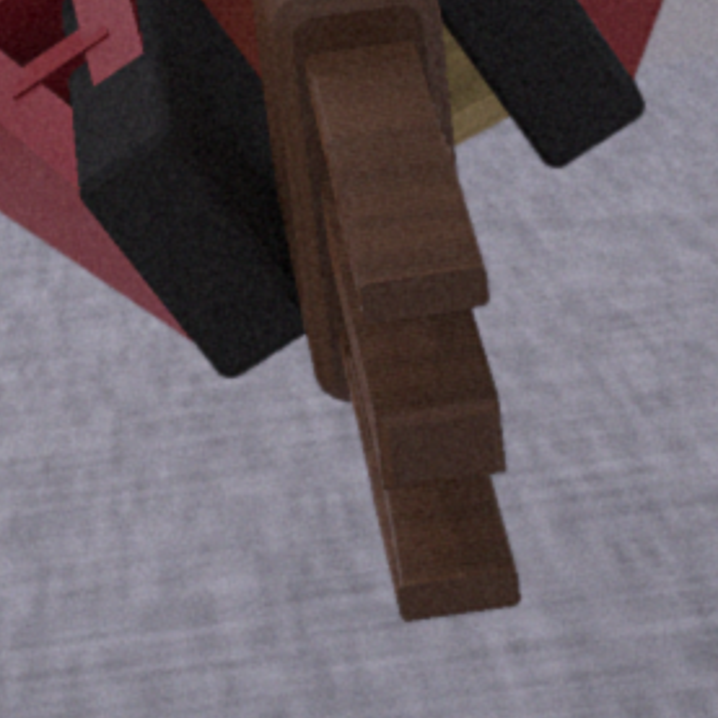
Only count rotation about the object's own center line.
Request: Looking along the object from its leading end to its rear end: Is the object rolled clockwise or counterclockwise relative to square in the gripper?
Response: clockwise
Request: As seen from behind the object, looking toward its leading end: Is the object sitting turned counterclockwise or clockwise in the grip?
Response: counterclockwise
